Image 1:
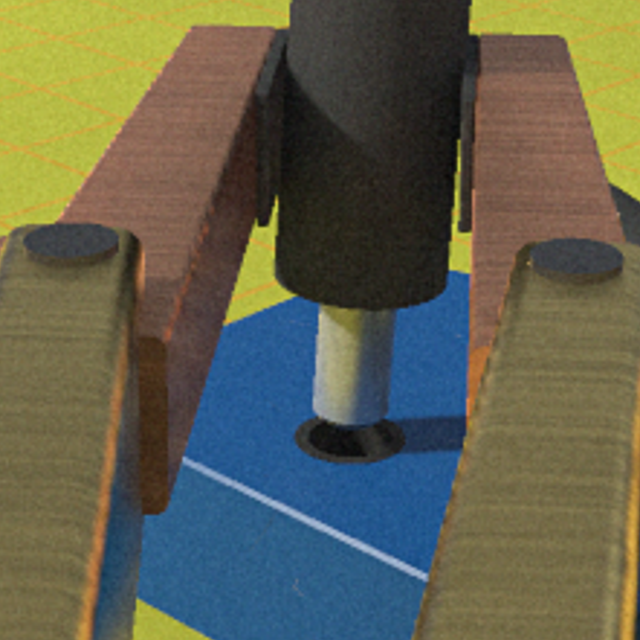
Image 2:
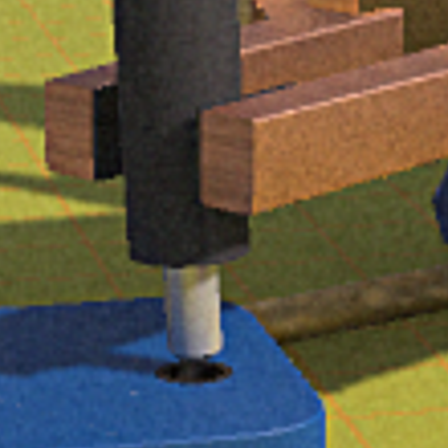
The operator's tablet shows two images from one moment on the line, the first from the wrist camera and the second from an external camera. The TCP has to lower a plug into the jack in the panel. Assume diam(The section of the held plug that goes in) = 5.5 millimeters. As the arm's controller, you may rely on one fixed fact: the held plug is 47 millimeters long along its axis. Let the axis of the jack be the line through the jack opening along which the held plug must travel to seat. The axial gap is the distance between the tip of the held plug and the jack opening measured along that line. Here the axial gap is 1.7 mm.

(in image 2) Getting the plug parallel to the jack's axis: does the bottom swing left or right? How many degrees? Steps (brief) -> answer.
Bottom at (195, 356)
30 mm back along its center line: (178, 63)
If it were straight, that would be at (189, 63)
The difference has a component of 11.0 px left
At about 10.16 px/mm, that's 11.0 / 10.16 = 1.1 mm
Its tail end leans asin(1.1 / 30) = 2° that way, so its bottom points right
Answer: 2° left

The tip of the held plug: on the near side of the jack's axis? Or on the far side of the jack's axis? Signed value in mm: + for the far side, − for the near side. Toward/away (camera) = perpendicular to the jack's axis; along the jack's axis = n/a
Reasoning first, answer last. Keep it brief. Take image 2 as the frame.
Image 2: bottom at (195, 356), jack at (194, 372)
Image 1: bottom at (350, 418), jack at (350, 437)
Let g be the gap along the axis, d the offset away from image 2's camera, and s the offset to the right in image 2
s ≈ 0.2 mm
In image 2 it looks 1.7 mm out along the axis: 0.95 g + 0.3 d = 1.7
In image 1 it looks 1.4 mm out along the axis: 0.89 g - 0.36 d - 0.28 s = 1.4
Solving: g = 1.7 mm, d = 0.2 mm
Answer: +0.2

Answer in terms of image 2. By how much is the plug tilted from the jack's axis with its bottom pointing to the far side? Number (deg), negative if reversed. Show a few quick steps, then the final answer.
Bottom at (195, 356)
30 mm back along its center line: (178, 63)
If it were straight, that would be at (189, 63)
The difference has a component of 0.5 px to the far side
At about 2.05 px/mm, that's 0.5 / 2.05 = 0.2 mm
Its tail end leans asin(0.2 / 30) = 0° that way
Answer: 0

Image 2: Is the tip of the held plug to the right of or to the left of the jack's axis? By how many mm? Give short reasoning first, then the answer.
Bottom at (195, 356), jack at (194, 372)
Gap along the axis ≈ 1.7 mm
Pushed straight in, it lands at (195, 371)
Its miss has a component of 1.6 px right
Scale that way ≈ 9.74 px/mm
Offset = 1.6 / 9.74 = 0.2 mm
Answer: 0.2 mm right
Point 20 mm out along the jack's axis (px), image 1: (359, 178)
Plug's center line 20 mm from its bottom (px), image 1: (369, 155)
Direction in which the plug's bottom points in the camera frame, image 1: [-0.08, 0.96, 0.26]
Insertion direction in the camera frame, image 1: [-0.05, 0.96, 0.28]
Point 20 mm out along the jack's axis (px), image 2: (190, 181)
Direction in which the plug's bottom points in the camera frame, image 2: [0.05, 0.93, 0.38]
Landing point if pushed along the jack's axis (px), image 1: (349, 439)

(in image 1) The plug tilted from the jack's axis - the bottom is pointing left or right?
Left
